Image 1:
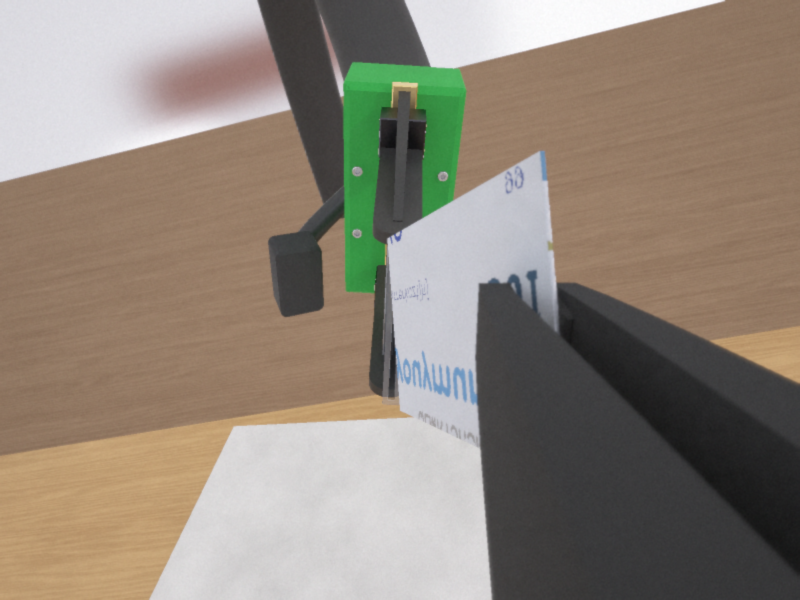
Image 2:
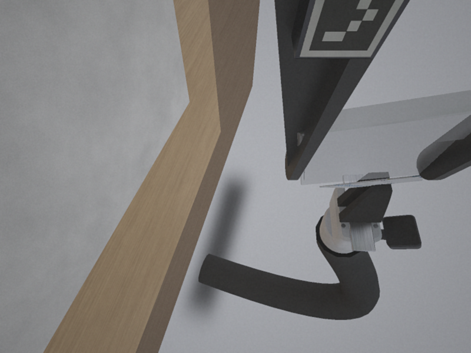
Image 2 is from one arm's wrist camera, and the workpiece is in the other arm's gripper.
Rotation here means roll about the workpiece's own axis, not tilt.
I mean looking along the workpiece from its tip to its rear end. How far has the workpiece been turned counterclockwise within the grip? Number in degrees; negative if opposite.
-4

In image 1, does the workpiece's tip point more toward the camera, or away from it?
Away

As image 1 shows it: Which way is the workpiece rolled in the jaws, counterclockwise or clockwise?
Counterclockwise

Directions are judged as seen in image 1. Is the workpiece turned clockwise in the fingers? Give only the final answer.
No

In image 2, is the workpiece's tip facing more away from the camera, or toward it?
Toward

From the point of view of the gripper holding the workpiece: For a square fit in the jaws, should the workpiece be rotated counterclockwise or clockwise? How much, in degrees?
4° clockwise
